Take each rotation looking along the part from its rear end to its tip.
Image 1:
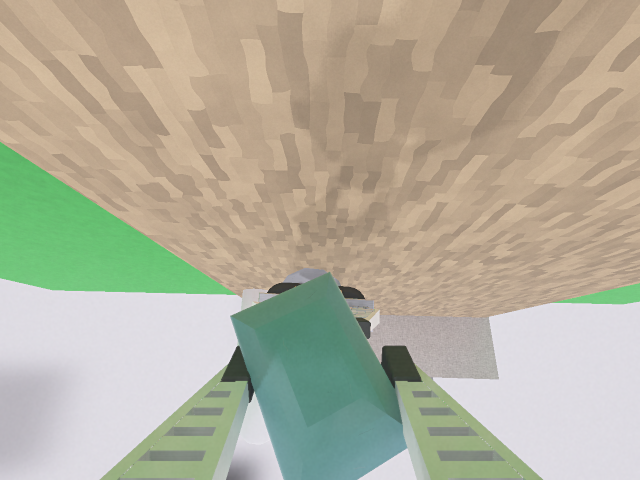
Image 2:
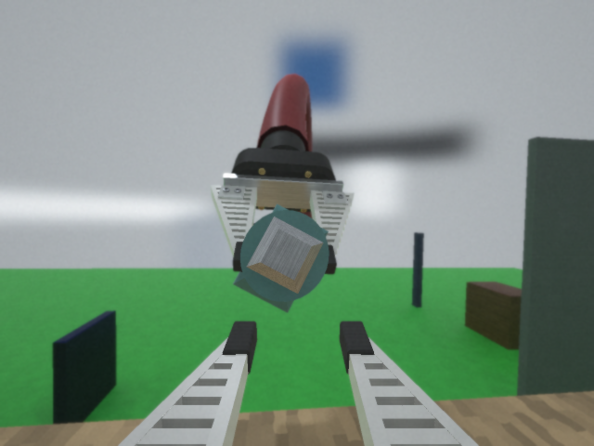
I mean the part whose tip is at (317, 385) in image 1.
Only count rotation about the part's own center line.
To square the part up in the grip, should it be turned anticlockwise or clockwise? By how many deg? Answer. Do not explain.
Clockwise, 26 degrees
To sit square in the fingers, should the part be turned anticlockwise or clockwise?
Clockwise
